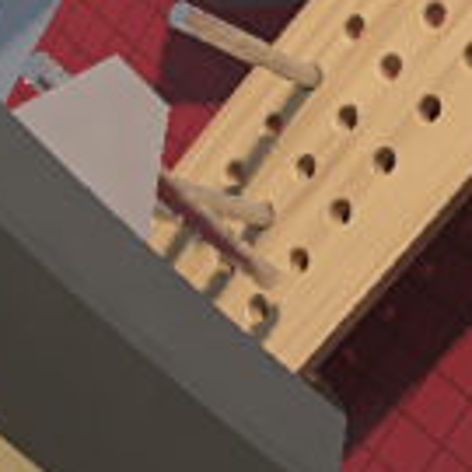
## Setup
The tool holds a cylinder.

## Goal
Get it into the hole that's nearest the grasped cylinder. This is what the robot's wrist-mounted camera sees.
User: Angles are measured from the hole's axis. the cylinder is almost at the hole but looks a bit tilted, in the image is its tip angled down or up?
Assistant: its tip is angled down.
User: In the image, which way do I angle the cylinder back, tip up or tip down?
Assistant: Tip up
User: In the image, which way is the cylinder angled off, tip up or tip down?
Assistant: Tip down
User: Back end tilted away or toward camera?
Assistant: toward
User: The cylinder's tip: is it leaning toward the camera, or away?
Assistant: away
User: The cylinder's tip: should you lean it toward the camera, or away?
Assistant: toward
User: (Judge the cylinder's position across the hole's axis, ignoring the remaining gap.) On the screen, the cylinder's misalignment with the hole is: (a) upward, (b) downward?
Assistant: (b) downward
